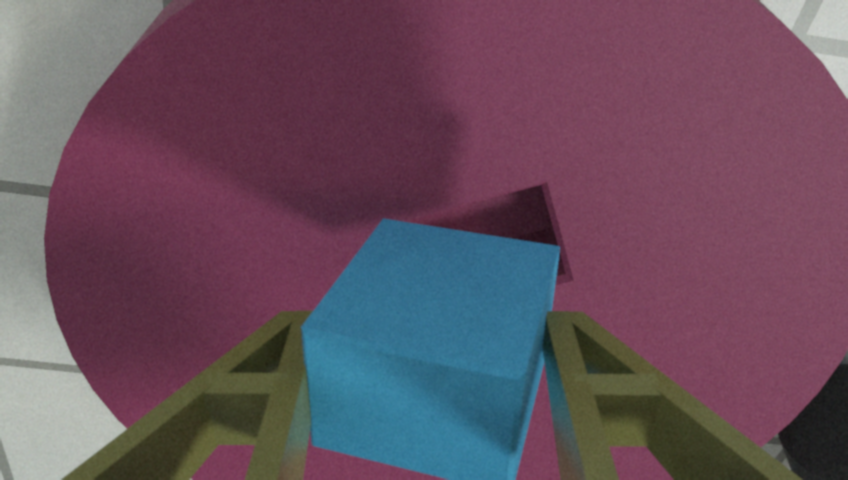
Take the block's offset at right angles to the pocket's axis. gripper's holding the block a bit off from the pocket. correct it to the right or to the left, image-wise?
to the right
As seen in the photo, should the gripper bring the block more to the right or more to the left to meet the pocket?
It should bring it more to the right.
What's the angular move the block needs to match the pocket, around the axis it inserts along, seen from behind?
18 degrees counterclockwise
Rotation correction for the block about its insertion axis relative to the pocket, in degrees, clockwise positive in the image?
-18
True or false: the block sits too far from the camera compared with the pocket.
False
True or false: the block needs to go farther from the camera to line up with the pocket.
True
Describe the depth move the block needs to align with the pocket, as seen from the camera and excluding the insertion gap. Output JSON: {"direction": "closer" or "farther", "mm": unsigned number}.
{"direction": "farther", "mm": 7}
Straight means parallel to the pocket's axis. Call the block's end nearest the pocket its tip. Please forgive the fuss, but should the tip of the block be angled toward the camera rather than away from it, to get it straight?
Yes
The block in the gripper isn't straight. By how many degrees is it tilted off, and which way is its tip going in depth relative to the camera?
10°, tip away from the camera
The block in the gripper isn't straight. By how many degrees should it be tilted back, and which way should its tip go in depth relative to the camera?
10°, tip toward the camera
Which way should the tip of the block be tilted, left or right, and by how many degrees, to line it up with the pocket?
Left, 16 degrees
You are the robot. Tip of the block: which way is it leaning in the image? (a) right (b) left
a
